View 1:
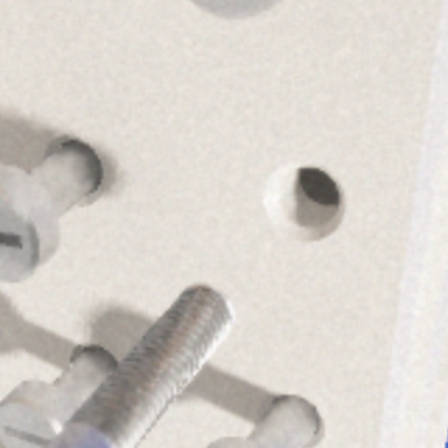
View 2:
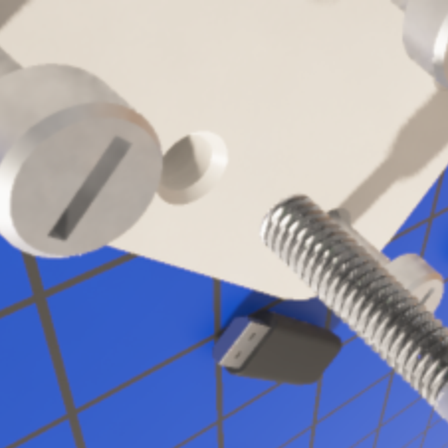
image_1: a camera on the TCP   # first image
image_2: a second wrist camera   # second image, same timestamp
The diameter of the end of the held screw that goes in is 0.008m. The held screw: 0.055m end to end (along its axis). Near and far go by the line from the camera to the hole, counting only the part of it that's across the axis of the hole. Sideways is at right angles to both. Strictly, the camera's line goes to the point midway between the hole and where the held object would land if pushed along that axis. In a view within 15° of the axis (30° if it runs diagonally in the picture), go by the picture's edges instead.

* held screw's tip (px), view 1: (207, 310)
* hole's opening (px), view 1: (304, 202)
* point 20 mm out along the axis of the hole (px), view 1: (232, 278)
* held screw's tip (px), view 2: (285, 219)
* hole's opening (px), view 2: (191, 169)
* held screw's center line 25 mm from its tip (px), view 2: (433, 360)
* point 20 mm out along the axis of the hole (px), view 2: (302, 267)
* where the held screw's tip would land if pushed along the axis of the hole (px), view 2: (178, 124)
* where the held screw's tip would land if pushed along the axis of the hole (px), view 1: (271, 242)

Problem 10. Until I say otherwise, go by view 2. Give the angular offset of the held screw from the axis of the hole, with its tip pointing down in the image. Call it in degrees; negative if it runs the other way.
-2

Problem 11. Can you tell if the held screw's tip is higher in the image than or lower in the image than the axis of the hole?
higher

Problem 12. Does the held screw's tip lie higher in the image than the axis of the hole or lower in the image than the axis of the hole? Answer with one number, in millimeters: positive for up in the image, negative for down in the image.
3

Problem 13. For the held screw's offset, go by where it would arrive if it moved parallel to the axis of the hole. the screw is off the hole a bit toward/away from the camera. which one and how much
toward, 7 mm

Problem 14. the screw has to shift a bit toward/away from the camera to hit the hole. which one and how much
away, 7 mm
